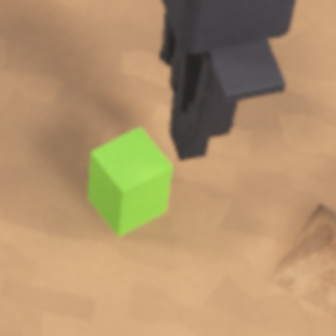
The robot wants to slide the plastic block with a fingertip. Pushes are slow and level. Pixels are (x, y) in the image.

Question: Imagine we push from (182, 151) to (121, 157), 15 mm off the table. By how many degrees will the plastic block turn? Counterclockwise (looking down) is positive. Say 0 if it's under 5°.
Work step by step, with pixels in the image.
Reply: In the image, it goes mostly left.
The center of mass is at (129, 182).
The push's line passes above the center of mass.
Pushing left, above the center of mass, turns it counterclockwise.
Answer: 29
